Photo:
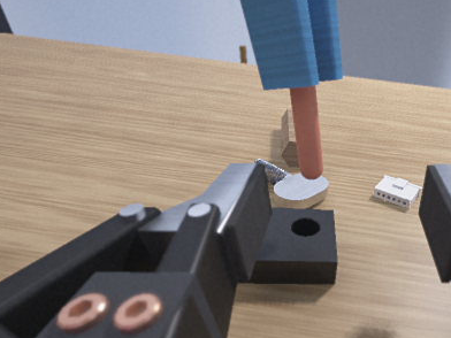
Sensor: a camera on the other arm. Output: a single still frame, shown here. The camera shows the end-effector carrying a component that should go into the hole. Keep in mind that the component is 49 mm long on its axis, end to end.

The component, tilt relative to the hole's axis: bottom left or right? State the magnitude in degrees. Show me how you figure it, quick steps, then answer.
Bottom at [312, 179]
30 mm back along its center line: [303, 93]
If it were straight, that would be at [317, 95]
The difference has a component of 14.4 px left
At about 3.14 px/mm, that's 14.4 / 3.14 = 4.6 mm
Its rear end leans asin(4.6 / 30) = 9° that way, so its bottom points right
=> 9° right
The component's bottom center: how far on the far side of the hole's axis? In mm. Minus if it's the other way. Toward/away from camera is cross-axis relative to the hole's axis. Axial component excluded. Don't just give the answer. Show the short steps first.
Bottom at [312, 179], hole at [305, 226]
Gap along the axis ≈ 20.4 mm
Pushed straight in, it lands at [310, 223]
Its miss has a component of 3.2 px farther from the camera
Scale that way ≈ 1.55 px/mm
Offset = 3.2 / 1.55 = 2.1 mm
=> 2.1
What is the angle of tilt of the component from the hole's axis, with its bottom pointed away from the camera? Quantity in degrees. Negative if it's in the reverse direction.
-11
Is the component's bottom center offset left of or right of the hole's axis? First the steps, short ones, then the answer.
Bottom at [312, 179], hole at [305, 226]
Gap along the axis ≈ 20.4 mm
Pushed straight in, it lands at [310, 223]
Its miss has a component of 4.7 px right
Scale that way ≈ 2.51 px/mm
Offset = 4.7 / 2.51 = 1.9 mm
=> right
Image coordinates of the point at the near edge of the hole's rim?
[304, 235]
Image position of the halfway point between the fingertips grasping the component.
[304, 84]
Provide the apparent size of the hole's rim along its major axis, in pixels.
29
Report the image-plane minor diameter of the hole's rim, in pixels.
18
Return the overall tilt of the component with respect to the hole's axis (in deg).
14
